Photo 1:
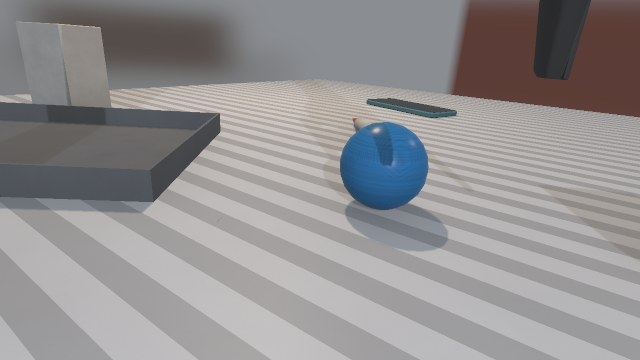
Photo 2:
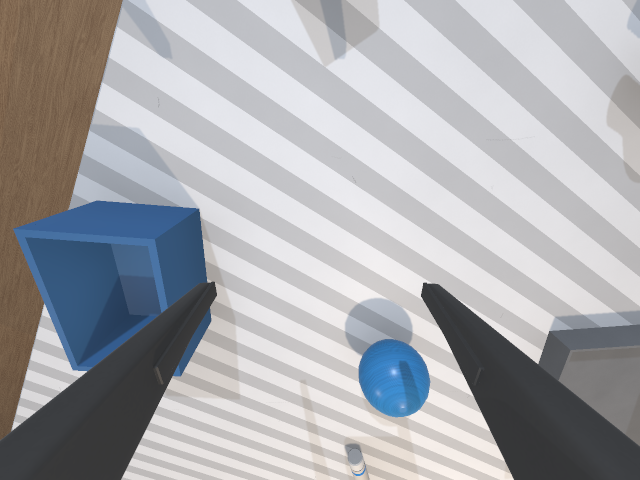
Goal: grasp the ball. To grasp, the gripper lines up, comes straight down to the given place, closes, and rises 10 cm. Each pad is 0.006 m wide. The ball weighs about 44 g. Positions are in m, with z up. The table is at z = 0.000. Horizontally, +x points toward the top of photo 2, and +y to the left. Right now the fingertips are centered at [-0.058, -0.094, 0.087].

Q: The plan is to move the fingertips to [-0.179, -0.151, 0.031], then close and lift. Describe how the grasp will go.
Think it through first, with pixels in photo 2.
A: Open fingertips: [345, 381] and [445, 382]
Their height above the table: 0.031 m
Way in: clear.
The fingers overlap it by 0.021 m from their tips.
Width at the pads: 0.050 m
Once gripped, the pads press on it about 10° from head-on.
Weight: about 44 g
Center of mass: [392, 375], 0.000 m horizontally from the middle of where it's gripped
The pads can hold that.
Answer: It's held firmly, and lifts cleanly.

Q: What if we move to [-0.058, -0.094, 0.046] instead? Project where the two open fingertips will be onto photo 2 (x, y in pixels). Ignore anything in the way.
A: [245, 241] and [392, 242]

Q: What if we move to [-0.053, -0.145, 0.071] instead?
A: [351, 255] and [532, 255]
